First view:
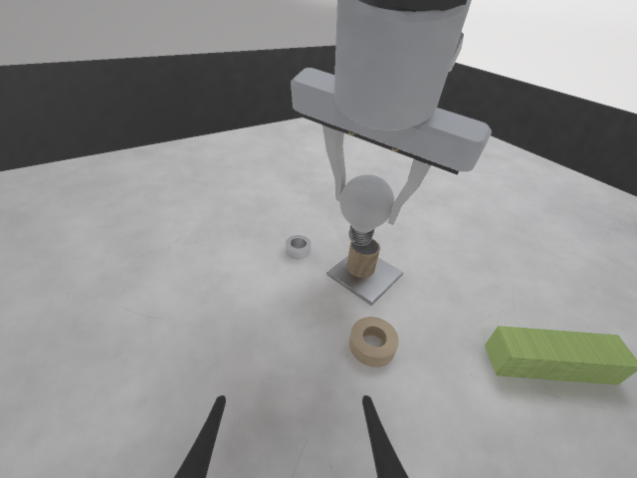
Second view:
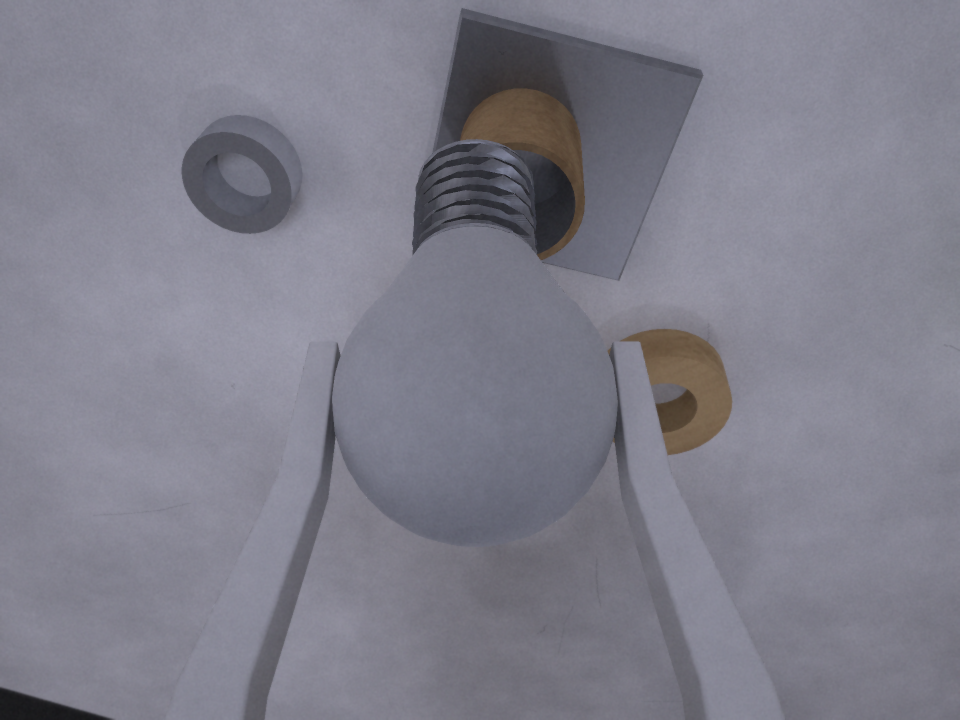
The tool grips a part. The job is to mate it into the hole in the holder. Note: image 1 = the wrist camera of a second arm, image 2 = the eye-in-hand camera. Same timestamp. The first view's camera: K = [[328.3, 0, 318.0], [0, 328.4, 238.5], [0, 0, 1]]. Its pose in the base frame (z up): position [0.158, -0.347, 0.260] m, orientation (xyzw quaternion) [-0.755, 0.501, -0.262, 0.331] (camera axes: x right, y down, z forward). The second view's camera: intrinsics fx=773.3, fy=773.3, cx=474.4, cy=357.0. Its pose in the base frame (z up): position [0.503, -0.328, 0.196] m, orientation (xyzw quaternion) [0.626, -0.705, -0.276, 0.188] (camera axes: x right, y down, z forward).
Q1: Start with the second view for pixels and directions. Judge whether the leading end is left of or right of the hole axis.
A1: Left
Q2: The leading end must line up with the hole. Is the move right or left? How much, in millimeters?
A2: Right, 9.7 mm
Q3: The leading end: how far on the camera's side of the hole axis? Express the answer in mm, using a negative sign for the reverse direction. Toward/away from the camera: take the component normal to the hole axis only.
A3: +6.3
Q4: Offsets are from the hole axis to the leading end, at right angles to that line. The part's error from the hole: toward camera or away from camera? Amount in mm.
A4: Toward camera, 6.3 mm.
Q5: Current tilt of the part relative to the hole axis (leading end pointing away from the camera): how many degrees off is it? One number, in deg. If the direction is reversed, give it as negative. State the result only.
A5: -16
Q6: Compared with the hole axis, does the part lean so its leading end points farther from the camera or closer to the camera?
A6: Closer
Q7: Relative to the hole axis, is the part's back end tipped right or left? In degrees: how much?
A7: Right, 6°
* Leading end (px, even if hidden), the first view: (360, 236)
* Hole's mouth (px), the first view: (365, 245)
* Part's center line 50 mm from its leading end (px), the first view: (365, 206)
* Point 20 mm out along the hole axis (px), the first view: (368, 230)
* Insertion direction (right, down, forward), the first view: [-0.06, 0.76, 0.64]
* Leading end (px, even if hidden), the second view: (474, 182)
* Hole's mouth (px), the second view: (515, 206)
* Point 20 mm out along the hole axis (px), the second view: (511, 251)
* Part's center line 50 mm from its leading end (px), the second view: (474, 372)
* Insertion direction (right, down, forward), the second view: [0.08, -0.62, 0.78]
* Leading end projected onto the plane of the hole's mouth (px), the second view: (476, 175)
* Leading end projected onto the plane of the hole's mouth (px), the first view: (360, 239)
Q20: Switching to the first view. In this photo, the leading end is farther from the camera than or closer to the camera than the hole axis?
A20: Farther
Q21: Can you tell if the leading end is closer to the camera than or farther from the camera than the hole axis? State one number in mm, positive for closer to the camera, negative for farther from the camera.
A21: -9.4
